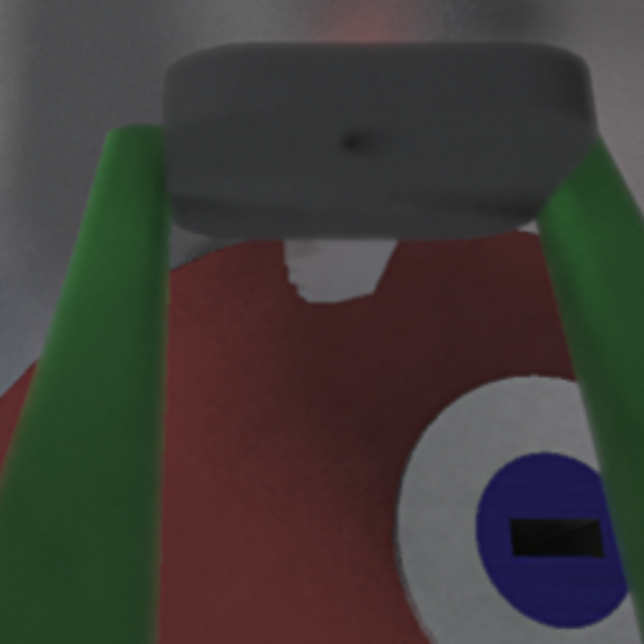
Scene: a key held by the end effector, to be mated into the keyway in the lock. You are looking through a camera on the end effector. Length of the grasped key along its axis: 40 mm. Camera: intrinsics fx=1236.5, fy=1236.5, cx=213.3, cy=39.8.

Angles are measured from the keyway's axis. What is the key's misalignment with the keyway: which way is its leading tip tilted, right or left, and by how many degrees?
Right, 5 degrees

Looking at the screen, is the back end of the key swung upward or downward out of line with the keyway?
downward

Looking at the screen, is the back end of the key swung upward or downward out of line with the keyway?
downward

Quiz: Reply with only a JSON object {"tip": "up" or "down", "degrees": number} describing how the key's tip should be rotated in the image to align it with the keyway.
{"tip": "down", "degrees": 4}

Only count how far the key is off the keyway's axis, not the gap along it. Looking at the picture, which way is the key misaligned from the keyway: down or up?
Up

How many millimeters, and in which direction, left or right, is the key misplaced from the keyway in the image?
19.3 mm, left

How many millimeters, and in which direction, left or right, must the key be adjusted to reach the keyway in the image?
19.3 mm, right
